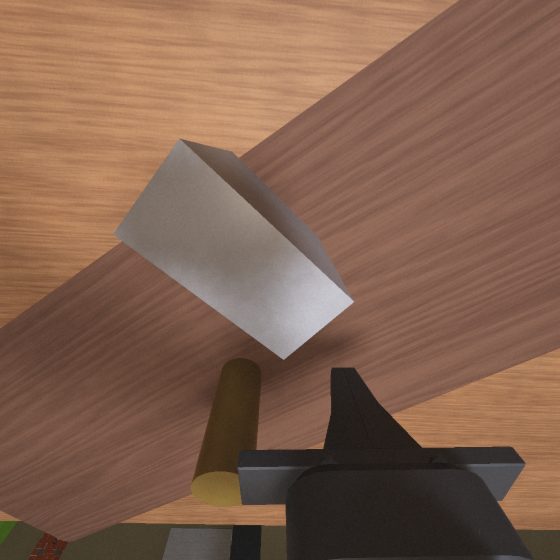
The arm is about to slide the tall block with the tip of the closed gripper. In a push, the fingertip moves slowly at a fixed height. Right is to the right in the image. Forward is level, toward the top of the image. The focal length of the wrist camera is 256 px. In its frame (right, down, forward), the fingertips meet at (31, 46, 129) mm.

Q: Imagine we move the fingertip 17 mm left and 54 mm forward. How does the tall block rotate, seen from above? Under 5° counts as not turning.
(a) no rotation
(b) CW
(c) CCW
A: c

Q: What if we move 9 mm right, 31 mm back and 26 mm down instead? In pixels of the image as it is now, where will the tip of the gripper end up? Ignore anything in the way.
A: (342, 378)

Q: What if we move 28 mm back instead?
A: (336, 410)

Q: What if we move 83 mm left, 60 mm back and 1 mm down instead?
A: (193, 447)

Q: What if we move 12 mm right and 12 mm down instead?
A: (357, 355)
